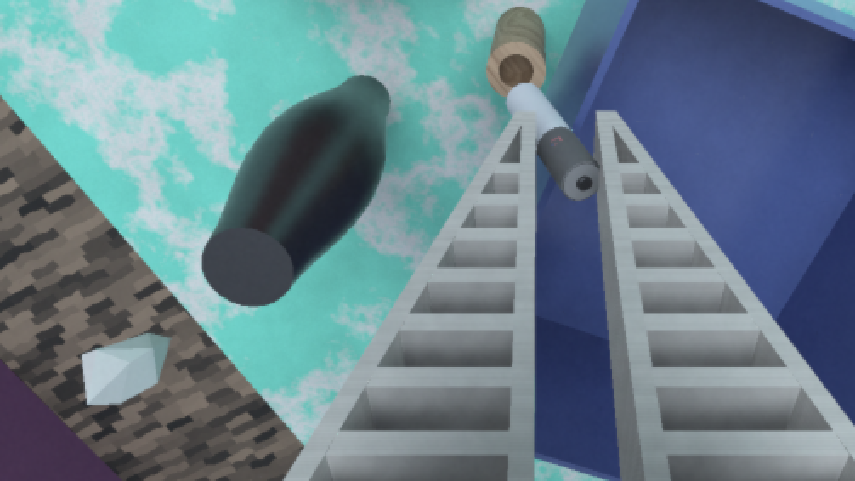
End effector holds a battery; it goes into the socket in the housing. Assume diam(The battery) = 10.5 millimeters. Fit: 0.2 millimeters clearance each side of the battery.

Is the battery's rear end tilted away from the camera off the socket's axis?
Yes
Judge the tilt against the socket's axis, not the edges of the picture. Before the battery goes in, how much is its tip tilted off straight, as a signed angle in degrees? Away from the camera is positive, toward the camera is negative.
-6°
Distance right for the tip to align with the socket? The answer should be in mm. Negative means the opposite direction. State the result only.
-3
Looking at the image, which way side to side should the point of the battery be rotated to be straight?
Right
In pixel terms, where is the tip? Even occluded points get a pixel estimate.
[523, 99]
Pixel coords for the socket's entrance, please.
[516, 71]
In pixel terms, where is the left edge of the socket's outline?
[498, 69]
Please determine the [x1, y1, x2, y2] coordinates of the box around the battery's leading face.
[506, 83, 540, 115]
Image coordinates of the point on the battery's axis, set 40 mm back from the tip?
[576, 173]
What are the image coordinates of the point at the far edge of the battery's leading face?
[521, 115]
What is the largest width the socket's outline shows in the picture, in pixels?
35 px
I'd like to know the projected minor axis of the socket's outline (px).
33 px
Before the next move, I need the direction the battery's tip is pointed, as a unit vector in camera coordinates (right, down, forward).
[-0.33, -0.45, 0.83]
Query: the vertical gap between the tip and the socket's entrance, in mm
27 mm
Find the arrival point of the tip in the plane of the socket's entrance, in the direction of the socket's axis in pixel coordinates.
[525, 71]
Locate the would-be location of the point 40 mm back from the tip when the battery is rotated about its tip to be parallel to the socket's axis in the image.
[520, 156]
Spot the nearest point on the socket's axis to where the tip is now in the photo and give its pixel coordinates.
[513, 99]
